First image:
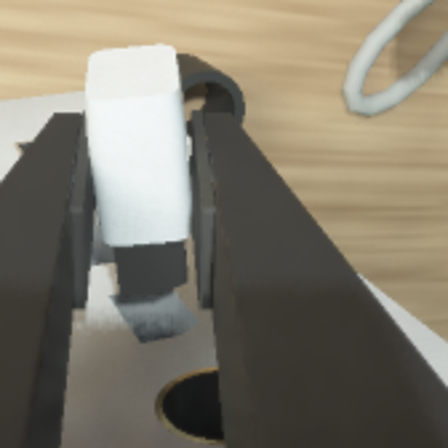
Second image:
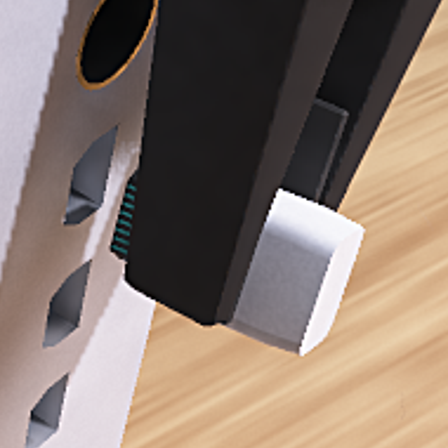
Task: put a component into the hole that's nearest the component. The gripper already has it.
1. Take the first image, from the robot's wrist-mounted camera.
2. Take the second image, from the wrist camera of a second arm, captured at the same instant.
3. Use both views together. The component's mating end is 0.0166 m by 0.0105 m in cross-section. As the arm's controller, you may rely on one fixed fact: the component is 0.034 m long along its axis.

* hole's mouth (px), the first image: (155, 312)
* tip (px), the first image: (153, 265)
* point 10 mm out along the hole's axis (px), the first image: (153, 257)
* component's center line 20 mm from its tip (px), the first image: (141, 155)
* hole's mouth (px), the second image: (89, 181)
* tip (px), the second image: (133, 207)
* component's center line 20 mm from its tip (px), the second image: (248, 256)
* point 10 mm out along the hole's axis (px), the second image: (140, 212)
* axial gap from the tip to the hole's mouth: 0.009 m
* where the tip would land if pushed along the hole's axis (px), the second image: (89, 181)
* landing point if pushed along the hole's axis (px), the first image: (155, 312)
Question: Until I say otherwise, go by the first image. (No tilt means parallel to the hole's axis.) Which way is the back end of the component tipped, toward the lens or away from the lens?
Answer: Toward the lens
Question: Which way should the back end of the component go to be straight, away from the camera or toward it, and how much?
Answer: Away from the camera, 7 degrees.
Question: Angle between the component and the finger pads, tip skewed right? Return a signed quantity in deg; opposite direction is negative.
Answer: +6
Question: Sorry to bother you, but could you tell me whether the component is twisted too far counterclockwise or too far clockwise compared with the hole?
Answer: Clockwise
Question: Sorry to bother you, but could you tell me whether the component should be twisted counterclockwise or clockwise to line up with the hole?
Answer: Counterclockwise
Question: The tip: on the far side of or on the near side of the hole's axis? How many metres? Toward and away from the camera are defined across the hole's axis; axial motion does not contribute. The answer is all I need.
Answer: 0.000 m
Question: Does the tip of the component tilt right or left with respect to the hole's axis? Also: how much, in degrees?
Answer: 4° right
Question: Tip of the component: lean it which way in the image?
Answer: Left
